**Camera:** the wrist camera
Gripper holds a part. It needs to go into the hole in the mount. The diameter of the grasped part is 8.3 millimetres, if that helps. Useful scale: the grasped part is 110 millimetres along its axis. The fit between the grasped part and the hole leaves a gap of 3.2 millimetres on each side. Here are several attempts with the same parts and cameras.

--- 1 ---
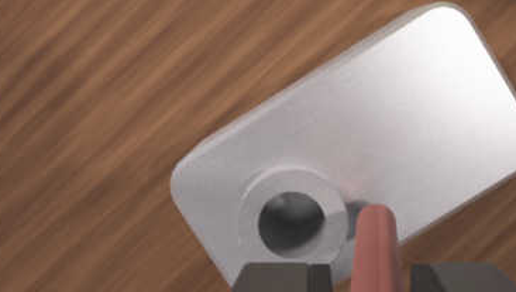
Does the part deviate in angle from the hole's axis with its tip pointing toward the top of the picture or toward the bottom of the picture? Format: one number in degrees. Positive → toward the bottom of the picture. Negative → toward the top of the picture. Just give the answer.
0

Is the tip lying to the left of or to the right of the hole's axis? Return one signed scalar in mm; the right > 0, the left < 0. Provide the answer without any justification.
18

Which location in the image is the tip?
[376, 222]

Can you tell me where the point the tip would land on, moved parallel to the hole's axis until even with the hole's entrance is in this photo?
[375, 220]

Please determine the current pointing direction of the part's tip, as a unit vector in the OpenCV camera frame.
[0.07, -0.12, 0.99]

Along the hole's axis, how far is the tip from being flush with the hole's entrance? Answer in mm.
Hard to tell from nearly end-on: roughly 0 to 12 mm. A side view would settle it.

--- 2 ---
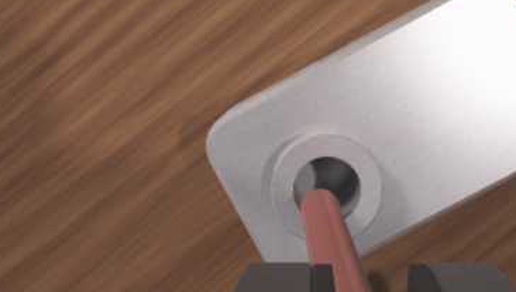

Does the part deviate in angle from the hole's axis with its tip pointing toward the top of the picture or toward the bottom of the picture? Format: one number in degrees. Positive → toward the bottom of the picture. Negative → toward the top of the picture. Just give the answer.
-2

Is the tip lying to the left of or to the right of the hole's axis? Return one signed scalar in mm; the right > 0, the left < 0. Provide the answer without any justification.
-2

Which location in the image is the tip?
[320, 208]

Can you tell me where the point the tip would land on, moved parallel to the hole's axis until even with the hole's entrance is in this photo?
[319, 205]

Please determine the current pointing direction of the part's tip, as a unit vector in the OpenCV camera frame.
[-0.06, -0.16, 0.98]

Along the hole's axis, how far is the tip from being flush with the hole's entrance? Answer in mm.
Hard to tell from nearly end-on: roughly 0 to 13 mm. A side view would settle it.

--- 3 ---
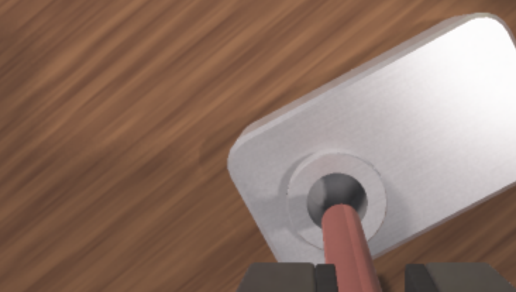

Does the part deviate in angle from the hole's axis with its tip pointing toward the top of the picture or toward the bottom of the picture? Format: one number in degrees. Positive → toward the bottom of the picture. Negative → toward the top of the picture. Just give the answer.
0

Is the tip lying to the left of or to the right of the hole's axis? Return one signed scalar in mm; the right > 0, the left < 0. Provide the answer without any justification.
0

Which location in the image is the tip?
[341, 223]

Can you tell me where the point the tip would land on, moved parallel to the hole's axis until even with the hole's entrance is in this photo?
[337, 203]

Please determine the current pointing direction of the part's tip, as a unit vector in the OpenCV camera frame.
[-0.01, -0.12, 0.99]

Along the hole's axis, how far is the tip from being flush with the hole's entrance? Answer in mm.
Hard to tell from nearly end-on: roughly 13 to 34 mm. A side view would settle it.

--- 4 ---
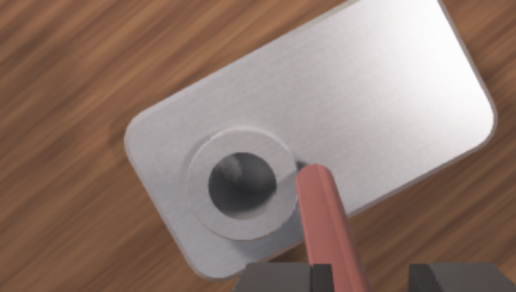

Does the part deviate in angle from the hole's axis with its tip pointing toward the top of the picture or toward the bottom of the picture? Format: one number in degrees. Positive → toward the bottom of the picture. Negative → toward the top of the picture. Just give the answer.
-6

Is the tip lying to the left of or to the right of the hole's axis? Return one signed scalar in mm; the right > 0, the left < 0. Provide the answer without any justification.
16

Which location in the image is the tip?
[314, 182]

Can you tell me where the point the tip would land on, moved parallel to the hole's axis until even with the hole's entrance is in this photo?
[314, 181]

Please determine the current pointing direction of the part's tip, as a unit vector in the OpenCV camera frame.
[-0.07, -0.23, 0.97]

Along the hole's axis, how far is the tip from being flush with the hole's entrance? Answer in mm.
Hard to tell from nearly end-on: roughly 0 to 13 mm. A side view would settle it.

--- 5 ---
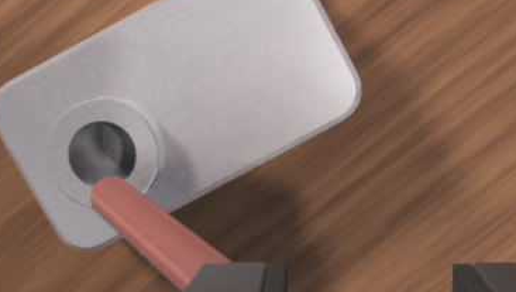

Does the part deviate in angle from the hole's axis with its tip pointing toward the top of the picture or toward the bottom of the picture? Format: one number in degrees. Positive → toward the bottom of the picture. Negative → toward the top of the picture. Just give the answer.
-6

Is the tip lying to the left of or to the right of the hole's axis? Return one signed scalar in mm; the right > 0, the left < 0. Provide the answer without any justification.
5

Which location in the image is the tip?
[110, 196]

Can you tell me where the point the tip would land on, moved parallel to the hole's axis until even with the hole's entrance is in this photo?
[126, 183]

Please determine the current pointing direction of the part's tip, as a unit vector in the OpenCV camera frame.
[-0.50, -0.20, 0.84]

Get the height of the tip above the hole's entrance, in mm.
15 mm

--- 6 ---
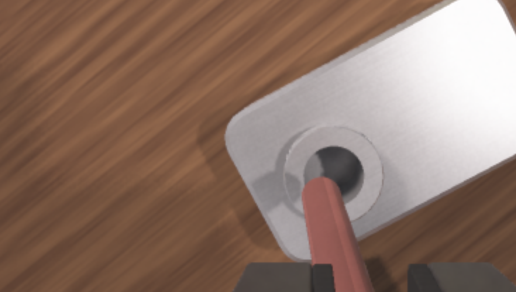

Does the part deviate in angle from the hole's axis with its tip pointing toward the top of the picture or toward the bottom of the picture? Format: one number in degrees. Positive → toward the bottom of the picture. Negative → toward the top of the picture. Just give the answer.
-6

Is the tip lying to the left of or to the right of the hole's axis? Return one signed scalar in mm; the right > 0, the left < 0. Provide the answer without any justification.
-4

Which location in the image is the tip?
[321, 196]

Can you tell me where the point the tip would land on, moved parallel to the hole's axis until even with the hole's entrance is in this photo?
[319, 180]

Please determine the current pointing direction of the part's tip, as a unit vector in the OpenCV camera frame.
[-0.06, -0.19, 0.98]

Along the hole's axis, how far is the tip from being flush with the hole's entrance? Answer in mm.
Hard to tell from nearly end-on: roughly 15 to 36 mm. A side view would settle it.
